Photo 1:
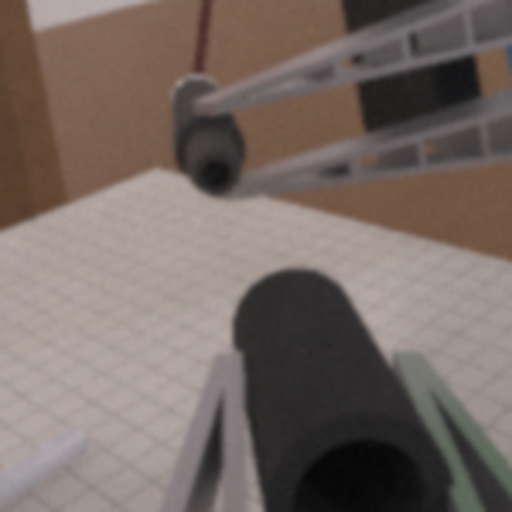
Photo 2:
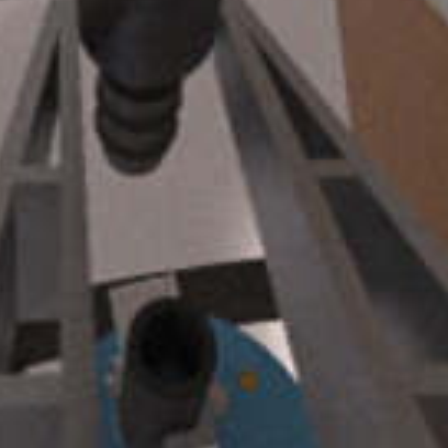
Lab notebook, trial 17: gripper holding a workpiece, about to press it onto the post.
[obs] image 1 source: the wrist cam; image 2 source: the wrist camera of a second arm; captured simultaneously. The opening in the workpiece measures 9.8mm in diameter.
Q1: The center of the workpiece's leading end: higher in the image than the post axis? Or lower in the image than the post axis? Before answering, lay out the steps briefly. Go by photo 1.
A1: Leading end at [294, 328], post at [216, 174]
Gap along the axis ≈ 52.9 mm
Pushed straight on, it lands at [252, 216]
Its miss has a component of 43.6 px toward the bottom of the picture
Scale that way ≈ 6.14 px/mm
Offset = 43.6 / 6.14 = 7.1 mm
So: lower

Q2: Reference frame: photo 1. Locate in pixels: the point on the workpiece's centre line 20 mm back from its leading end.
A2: [324, 406]

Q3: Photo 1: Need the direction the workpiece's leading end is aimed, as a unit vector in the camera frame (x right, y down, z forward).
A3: [-0.11, -0.10, 0.99]

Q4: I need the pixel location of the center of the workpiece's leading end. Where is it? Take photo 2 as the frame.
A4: [172, 346]

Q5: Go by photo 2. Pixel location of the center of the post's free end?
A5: [133, 144]

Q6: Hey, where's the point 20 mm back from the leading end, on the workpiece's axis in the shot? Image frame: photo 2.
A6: [162, 388]

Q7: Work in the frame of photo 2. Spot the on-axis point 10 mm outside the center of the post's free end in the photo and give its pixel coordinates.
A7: [129, 184]

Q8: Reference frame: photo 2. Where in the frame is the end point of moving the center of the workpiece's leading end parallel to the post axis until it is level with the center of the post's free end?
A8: [208, 182]

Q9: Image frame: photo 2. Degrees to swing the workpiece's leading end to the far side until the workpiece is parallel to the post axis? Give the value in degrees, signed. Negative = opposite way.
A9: 0
